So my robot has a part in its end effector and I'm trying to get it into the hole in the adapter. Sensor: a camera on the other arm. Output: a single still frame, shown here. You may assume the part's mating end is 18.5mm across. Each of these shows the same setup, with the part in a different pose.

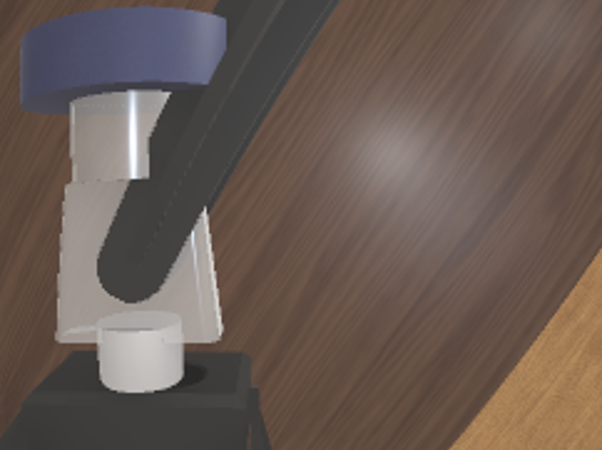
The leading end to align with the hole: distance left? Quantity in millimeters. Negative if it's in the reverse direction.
-5
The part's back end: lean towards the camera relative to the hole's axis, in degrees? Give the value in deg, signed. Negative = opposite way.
0
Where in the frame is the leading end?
(142, 378)

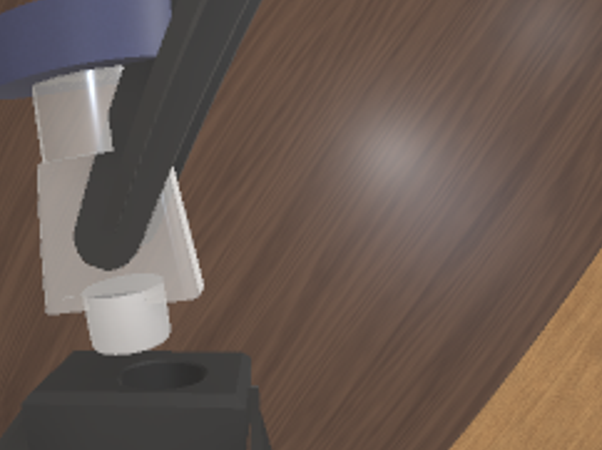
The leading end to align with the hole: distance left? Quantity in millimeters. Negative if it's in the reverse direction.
-7
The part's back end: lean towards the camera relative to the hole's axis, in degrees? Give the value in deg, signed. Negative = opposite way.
5
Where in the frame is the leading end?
(131, 339)

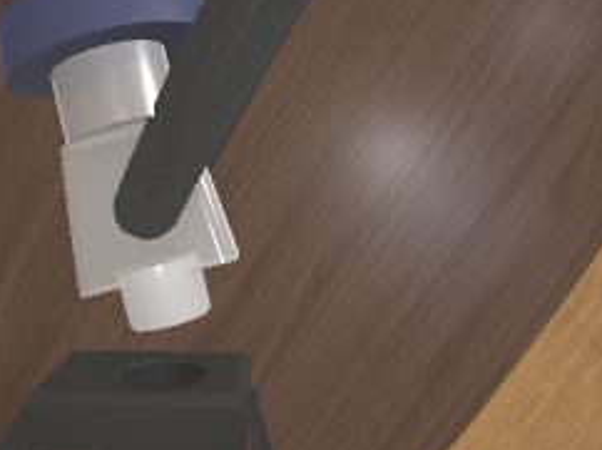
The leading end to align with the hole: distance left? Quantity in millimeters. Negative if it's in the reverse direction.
3
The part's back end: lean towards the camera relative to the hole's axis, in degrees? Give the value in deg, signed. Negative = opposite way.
-3
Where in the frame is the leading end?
(171, 318)

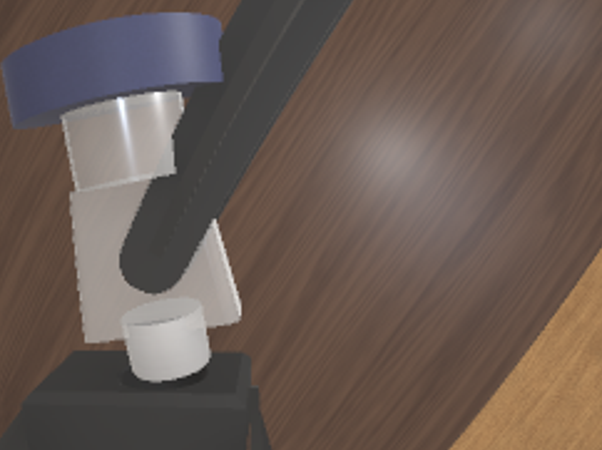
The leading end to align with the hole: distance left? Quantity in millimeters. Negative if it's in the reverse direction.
2
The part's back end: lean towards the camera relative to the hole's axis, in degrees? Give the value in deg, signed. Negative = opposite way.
4
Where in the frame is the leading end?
(171, 364)

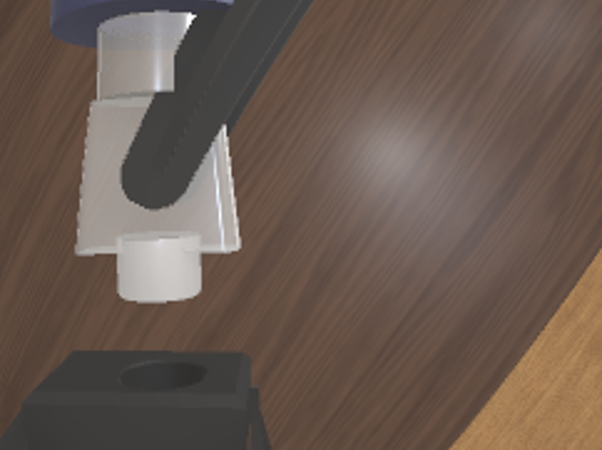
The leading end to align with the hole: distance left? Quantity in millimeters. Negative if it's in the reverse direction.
0
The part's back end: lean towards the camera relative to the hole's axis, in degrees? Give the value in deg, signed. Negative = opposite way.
0
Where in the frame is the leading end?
(159, 293)

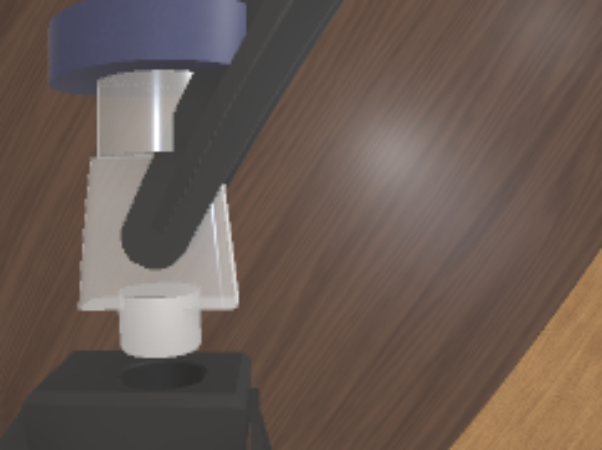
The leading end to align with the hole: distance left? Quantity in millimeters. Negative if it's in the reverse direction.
0
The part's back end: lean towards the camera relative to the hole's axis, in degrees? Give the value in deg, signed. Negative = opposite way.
0
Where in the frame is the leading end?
(161, 346)
